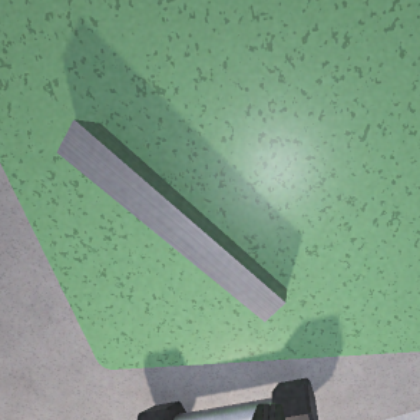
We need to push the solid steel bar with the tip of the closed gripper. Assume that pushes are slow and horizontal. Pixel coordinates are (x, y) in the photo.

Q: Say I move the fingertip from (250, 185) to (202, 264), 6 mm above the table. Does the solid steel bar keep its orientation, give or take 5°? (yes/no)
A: no
